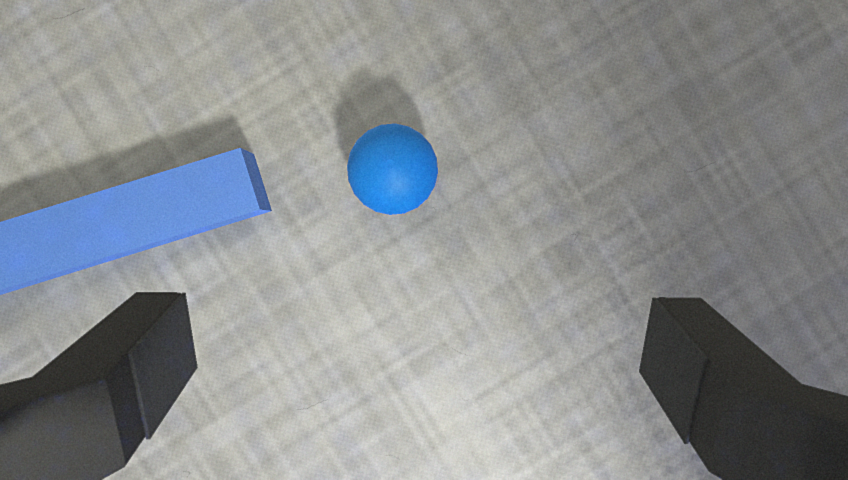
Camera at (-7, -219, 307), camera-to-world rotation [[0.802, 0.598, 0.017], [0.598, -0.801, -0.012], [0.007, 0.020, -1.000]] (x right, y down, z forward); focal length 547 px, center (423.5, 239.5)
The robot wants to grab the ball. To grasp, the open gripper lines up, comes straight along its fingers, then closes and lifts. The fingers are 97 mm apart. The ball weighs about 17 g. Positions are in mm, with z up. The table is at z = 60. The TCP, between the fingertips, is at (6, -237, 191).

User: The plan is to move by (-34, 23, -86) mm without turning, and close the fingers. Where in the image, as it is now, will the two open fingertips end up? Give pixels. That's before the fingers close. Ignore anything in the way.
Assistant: (252, 183) and (514, 186)

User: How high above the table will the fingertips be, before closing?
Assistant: 44 mm

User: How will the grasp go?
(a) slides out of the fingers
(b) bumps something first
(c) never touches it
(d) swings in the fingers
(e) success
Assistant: c
